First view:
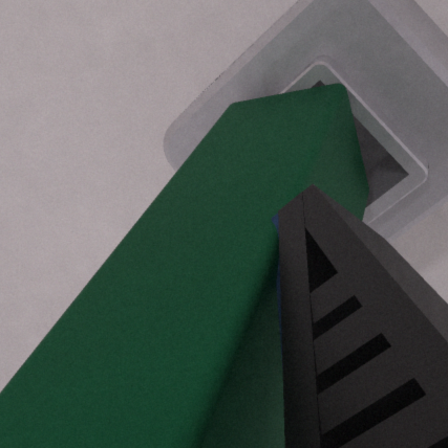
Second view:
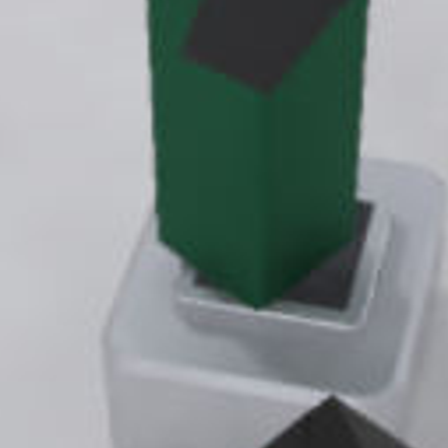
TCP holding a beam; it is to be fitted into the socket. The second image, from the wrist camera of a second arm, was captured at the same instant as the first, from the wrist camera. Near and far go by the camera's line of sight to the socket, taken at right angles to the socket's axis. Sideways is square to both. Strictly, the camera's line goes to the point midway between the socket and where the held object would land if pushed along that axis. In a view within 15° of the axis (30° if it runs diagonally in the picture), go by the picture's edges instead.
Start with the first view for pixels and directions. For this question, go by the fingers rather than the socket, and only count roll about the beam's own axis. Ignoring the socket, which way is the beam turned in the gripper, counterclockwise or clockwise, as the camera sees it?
It's turned clockwise in the gripper.
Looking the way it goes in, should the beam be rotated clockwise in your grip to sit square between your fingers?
No
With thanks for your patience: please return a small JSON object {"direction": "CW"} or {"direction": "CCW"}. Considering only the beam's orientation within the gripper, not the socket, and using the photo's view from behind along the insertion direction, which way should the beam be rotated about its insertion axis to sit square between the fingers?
{"direction": "CCW"}
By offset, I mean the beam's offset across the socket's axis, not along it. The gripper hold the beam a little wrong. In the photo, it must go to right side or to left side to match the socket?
Right side
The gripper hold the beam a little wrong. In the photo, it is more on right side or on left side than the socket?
Left side
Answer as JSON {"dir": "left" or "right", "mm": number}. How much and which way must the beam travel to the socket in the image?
{"dir": "right", "mm": 4.0}
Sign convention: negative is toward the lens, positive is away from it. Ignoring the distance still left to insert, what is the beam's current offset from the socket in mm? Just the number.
-1.5
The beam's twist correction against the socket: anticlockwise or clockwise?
The twist correction is anticlockwise.
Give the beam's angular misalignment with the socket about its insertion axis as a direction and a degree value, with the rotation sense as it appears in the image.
clockwise 30 deg
